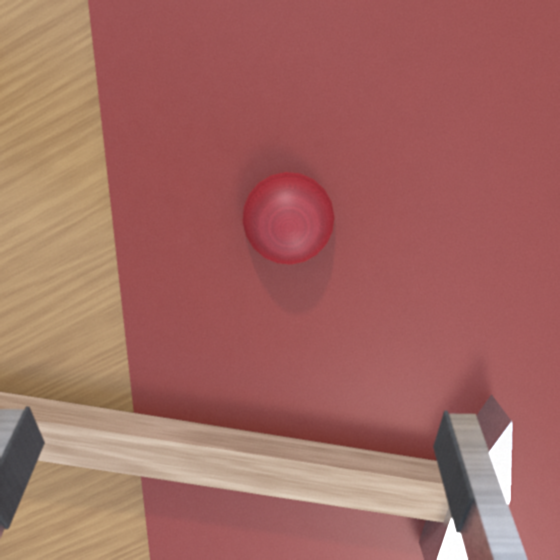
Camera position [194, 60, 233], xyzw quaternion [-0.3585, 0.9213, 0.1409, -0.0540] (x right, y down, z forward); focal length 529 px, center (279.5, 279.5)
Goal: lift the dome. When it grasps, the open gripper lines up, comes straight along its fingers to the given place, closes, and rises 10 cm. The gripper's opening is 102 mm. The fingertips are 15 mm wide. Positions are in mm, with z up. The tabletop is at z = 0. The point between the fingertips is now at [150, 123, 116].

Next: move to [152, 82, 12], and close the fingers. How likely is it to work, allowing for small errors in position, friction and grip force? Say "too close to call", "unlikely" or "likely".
too close to call
